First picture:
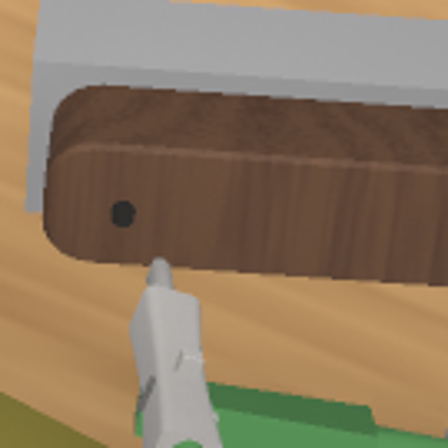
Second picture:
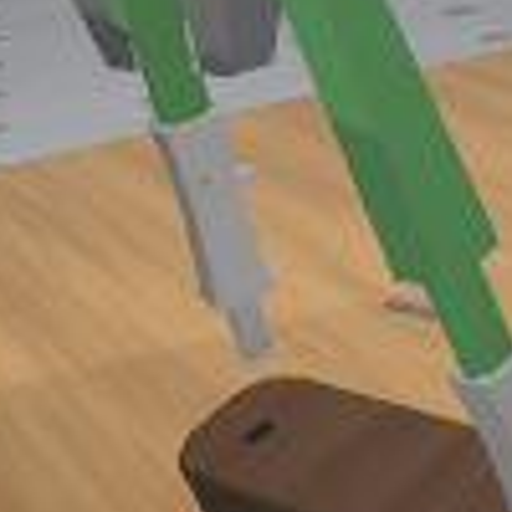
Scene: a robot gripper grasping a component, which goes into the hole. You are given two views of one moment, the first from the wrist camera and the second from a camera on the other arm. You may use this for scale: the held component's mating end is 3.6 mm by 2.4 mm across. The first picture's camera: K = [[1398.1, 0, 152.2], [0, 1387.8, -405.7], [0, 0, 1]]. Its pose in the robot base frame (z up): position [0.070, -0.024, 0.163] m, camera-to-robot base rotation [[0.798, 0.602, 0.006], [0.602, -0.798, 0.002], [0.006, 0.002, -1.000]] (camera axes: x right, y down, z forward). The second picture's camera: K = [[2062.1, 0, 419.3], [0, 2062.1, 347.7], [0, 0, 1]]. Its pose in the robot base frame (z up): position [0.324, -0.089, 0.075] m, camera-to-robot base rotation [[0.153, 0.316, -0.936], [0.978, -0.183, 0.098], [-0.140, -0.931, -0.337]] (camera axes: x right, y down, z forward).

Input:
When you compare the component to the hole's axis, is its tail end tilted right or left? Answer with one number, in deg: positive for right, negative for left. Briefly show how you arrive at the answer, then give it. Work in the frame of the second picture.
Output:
Tip at (257, 358)
30 mm back along its center line: (181, 102)
If it were straight, that would be at (136, 118)
The difference has a component of 47.2 px right
At about 10.21 px/mm, that's 47.2 / 10.21 = 4.6 mm
Its tail end leans asin(4.6 / 30) = 9° that way, so its tip points left
Final answer: 9

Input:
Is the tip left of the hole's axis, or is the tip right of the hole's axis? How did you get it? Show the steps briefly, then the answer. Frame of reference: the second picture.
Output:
Tip at (257, 358), hole at (259, 432)
Gap along the axis ≈ 9.9 mm
Pushed straight in, it lands at (294, 429)
Its miss has a component of 32.6 px right
Scale that way ≈ 9.26 px/mm
Offset = 32.6 / 9.26 = 3.5 mm
Final answer: right

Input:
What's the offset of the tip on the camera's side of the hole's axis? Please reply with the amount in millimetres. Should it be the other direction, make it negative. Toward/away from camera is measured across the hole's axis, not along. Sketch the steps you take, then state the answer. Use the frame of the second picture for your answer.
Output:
The second picture: tip at (257, 358), hole at (259, 432)
The first picture: tip at (157, 266), hole at (123, 214)
Let g be the gap along the axis, d the offset away from the second picture's camera, and s the offset to the right in the second picture
s ≈ 3.5 mm
In the second picture it looks 7.0 mm out along the axis: 0.86 g + 0.5 d = 7.0
In the first picture it looks 4.3 mm across the axis (right is positive): -0.88 d + 0.47 s = 4.3
Solving: g = 9.9 mm, d = -3.0 mm
Final answer: 3.0
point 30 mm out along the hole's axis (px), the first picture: (112, 429)
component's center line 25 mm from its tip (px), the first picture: (179, 435)
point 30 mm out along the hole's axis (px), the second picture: (141, 206)
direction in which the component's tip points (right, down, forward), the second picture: [0.21, 0.84, 0.50]
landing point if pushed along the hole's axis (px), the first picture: (158, 204)
